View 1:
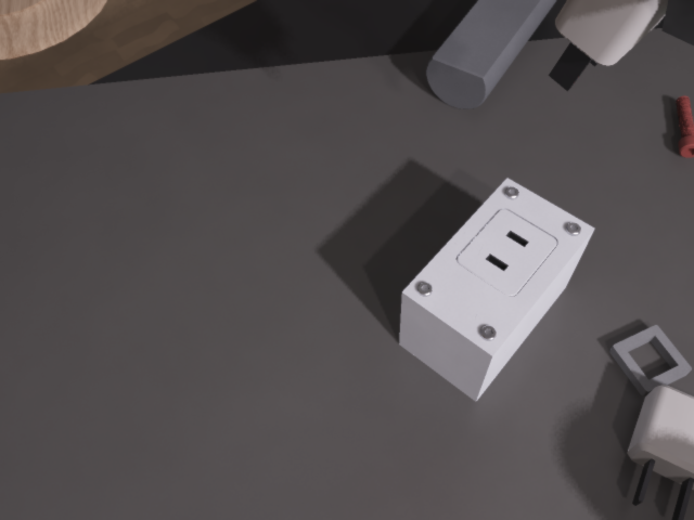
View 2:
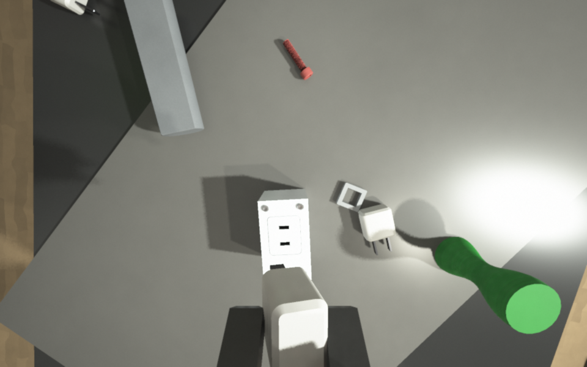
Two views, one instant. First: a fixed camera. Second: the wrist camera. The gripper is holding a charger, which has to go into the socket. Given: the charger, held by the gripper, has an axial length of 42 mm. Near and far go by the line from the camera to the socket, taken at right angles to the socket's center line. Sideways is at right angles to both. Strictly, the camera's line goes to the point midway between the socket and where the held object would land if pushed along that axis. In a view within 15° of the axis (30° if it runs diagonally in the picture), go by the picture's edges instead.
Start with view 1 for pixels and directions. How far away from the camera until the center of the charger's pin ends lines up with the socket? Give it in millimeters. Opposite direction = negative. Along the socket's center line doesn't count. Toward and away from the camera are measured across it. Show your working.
View 1: tip at (572, 70), socket at (507, 250)
View 2: tip at (276, 279), socket at (284, 235)
Let g be the gap along the axis, d the offset away from view 1's camera, and s the offset to the right in view 1
s ≈ 2.3 mm
In view 1 it looks 48.6 mm out along the axis: 0.56 g + 0.83 d - 0.01 s = 48.6
In view 2 it looks 19.2 mm out along the axis: 0.35 g - 0.83 d - 0.44 s = 19.2
Solving: g = 75.6 mm, d = 7.5 mm
So: -7.5
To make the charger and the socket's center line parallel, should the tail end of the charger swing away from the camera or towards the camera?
away
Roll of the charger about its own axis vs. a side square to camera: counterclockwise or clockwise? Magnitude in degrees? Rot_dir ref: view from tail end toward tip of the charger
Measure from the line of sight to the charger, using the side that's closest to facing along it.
clockwise, 9 deg
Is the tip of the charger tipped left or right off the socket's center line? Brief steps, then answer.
Tip at (572, 70)
20 mm back along its center line: (614, 11)
If it were straight, that would be at (594, 2)
The difference has a component of 21.9 px right
At about 4.56 px/mm, that's 21.9 / 4.56 = 4.8 mm
Its tail end leans asin(4.8 / 20) = 14° that way, so its tip points left
So: left
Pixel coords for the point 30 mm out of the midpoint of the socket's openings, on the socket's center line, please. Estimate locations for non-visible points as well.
(523, 198)
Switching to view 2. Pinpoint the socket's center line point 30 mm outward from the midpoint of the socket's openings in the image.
(282, 252)
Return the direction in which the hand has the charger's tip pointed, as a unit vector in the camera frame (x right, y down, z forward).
[-0.24, -0.10, 0.97]
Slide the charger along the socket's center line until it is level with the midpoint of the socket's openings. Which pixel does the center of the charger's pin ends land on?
(283, 225)
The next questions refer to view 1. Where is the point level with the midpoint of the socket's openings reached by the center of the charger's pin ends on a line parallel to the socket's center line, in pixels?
(519, 235)
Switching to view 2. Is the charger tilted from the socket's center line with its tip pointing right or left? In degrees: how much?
left, 13 deg
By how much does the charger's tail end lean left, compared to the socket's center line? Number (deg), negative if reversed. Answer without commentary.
-13
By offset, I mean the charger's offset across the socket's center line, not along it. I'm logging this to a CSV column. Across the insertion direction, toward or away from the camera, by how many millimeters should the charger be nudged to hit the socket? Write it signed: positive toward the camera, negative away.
-7.8
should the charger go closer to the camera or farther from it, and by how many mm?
farther from the camera, 7.8 mm
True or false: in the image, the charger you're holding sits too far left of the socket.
True
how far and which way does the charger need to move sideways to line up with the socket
1.7 mm right
